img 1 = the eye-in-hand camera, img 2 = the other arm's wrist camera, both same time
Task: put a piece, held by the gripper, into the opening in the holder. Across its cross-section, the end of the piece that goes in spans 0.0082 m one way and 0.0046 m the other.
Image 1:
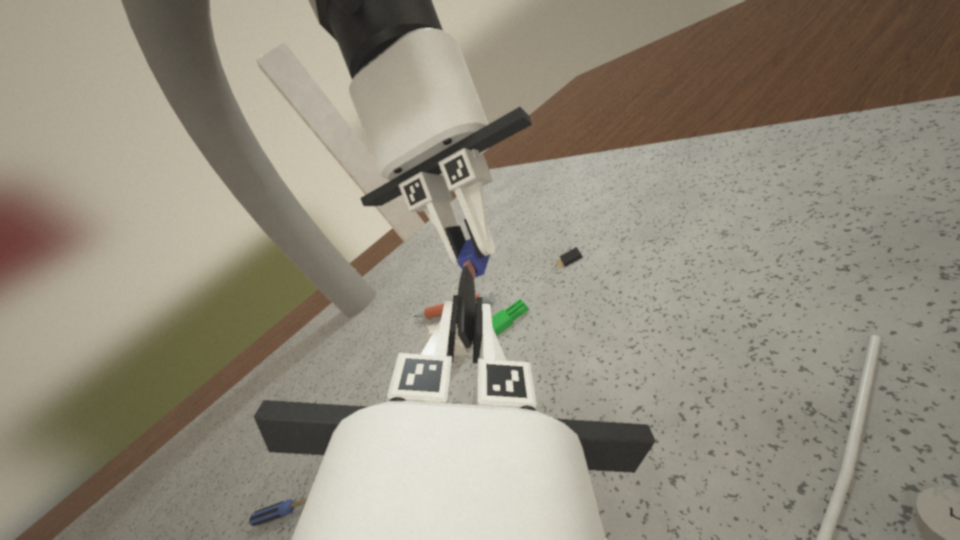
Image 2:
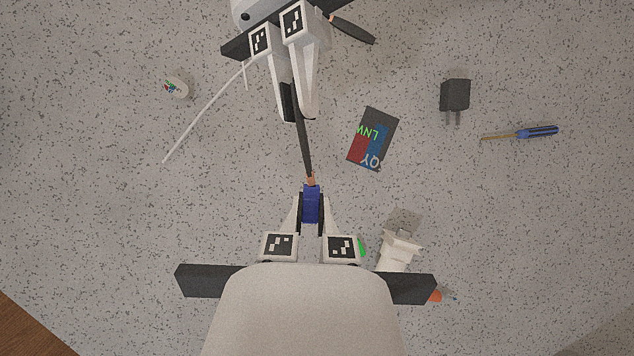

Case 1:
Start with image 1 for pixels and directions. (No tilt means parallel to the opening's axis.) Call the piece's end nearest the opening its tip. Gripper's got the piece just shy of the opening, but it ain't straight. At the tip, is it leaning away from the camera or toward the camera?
Away

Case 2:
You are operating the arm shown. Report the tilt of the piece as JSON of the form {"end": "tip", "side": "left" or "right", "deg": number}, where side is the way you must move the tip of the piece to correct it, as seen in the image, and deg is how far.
{"end": "tip", "side": "right", "deg": 8}

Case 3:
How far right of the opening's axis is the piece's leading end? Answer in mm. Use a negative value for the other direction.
-1.1

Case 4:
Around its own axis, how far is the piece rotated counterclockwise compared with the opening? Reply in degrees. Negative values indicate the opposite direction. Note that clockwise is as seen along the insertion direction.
-6

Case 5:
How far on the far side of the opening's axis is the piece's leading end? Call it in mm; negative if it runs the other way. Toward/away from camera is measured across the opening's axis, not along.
-0.9
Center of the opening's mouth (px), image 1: (470, 267)
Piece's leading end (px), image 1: (468, 266)
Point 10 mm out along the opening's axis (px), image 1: (466, 278)
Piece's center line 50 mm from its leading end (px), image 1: (465, 319)
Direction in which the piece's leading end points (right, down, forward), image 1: [-0.01, -0.46, 0.89]
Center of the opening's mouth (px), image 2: (311, 185)
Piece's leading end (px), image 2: (311, 184)
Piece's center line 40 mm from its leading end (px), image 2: (300, 123)
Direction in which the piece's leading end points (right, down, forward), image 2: [0.18, 0.97, 0.16]
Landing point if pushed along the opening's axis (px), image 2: (311, 186)
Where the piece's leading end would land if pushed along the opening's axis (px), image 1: (469, 266)
